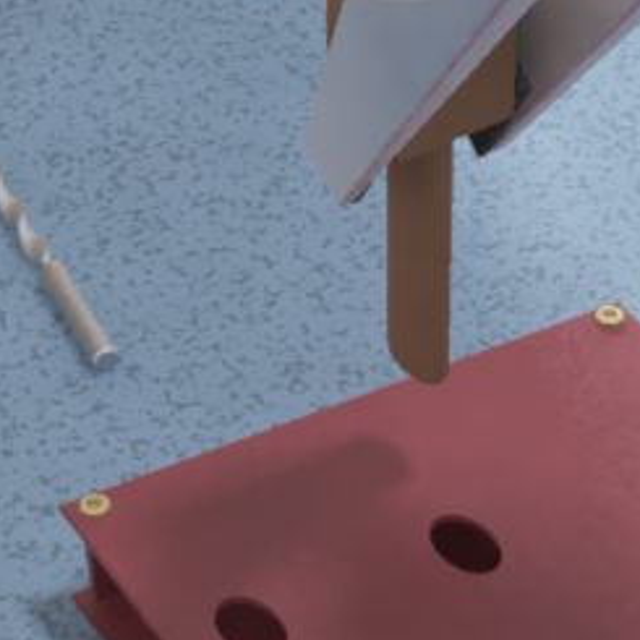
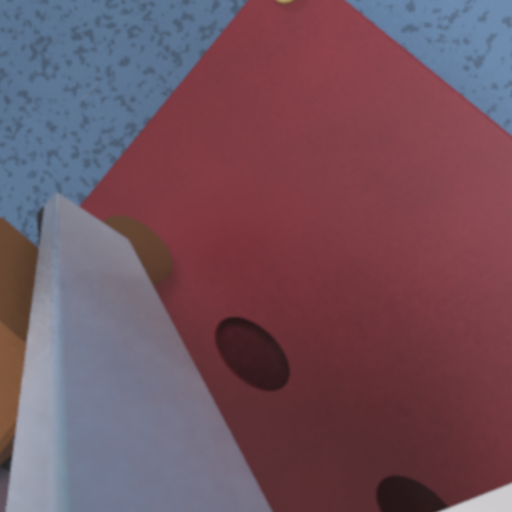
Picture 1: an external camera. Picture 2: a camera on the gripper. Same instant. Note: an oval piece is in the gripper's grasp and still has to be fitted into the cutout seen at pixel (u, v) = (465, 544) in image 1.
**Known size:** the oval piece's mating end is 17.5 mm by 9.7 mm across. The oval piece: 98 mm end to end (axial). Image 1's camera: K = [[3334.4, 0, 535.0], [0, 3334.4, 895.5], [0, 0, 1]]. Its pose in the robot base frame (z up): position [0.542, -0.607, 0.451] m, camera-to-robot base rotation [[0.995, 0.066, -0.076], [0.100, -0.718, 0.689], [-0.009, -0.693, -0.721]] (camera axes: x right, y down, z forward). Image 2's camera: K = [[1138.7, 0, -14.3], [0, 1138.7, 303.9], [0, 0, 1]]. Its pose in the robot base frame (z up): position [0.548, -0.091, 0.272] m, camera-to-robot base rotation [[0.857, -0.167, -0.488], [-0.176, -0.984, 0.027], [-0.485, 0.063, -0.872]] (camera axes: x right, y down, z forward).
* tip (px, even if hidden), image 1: (418, 357)
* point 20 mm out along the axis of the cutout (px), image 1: (462, 464)
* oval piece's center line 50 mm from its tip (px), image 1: (419, 173)
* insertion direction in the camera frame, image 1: [0.01, 0.69, 0.72]
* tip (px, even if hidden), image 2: (138, 246)
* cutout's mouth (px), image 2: (251, 353)
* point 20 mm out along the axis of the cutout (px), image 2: (224, 363)
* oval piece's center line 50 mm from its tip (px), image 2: (58, 300)
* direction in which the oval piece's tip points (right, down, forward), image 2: [0.39, -0.23, 0.89]
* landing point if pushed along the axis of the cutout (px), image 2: (178, 244)
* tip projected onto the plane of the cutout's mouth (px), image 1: (422, 455)
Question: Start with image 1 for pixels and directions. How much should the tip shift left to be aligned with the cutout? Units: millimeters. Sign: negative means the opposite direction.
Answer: -8.0
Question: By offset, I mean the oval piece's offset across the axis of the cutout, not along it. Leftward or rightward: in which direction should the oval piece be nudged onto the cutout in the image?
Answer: Rightward
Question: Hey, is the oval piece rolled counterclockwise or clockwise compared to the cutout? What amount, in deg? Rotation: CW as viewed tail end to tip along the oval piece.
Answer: counterclockwise, 1°
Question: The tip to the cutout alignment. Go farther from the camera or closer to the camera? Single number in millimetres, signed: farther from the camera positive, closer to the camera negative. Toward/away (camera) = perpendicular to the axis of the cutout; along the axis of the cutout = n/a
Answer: -28.3
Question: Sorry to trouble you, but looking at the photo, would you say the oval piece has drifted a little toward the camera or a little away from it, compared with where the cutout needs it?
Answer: away
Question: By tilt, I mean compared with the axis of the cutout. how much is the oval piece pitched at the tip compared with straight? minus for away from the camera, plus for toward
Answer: -11°
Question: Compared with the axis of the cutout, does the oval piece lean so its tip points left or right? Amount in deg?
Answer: left, 2°
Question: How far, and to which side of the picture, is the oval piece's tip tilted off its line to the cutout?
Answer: 2° to the left
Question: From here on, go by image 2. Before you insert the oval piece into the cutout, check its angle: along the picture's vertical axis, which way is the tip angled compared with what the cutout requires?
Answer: Up
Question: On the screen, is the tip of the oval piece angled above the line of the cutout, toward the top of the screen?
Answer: Yes
